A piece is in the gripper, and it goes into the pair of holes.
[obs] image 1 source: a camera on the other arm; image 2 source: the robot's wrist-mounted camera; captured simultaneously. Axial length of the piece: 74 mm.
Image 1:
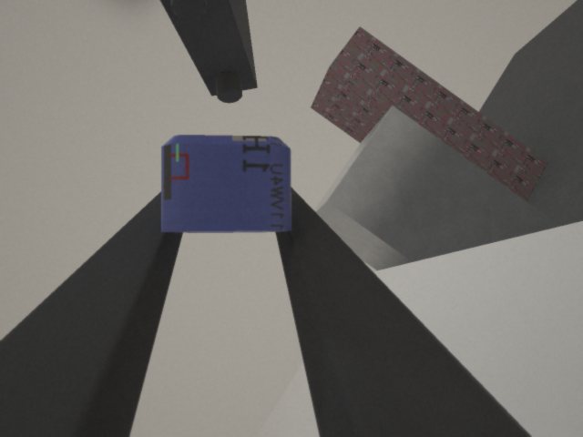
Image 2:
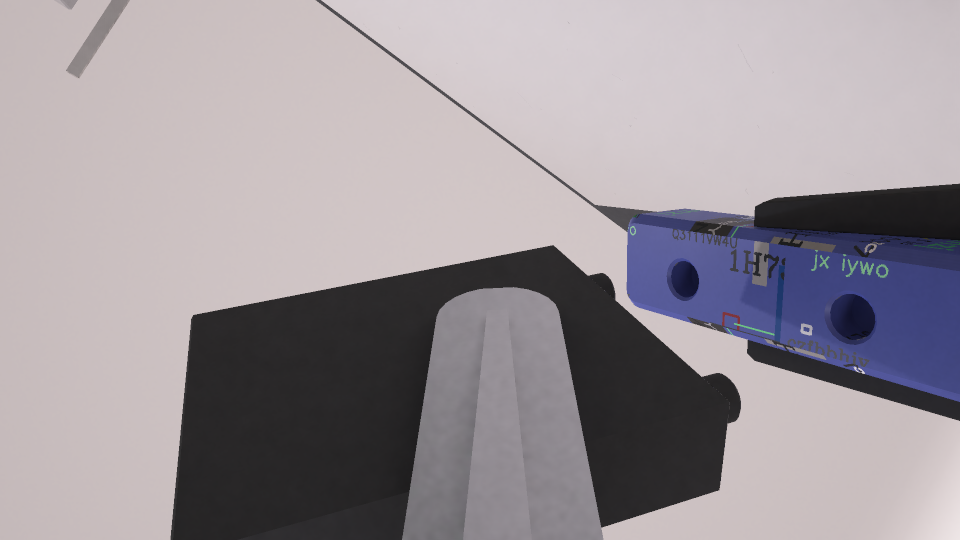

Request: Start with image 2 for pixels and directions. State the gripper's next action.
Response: Swing the piece's back end 15 degrees closer to the camera, pivoting on its tip. Roll it 12 degrees counterclockwise, as seen from its back end. Move the piece 3.0 mm up in the image and 0.7 mm farther from the camera. Then slide it straight in.
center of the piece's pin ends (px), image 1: [213, 60]
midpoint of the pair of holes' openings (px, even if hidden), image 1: [224, 168]
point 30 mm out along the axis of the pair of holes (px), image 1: [223, 50]
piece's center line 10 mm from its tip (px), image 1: [209, 26]
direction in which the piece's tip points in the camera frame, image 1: [0.14, 0.96, -0.25]
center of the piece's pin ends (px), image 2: [659, 336]
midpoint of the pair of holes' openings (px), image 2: [756, 296]
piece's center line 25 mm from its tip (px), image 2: [521, 370]
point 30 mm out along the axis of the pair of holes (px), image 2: [637, 323]
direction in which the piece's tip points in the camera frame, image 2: [0.94, -0.19, 0.27]
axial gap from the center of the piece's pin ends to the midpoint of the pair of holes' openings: 26.6 mm
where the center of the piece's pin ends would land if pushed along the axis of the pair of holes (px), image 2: [763, 311]
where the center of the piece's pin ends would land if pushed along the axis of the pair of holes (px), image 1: [213, 167]
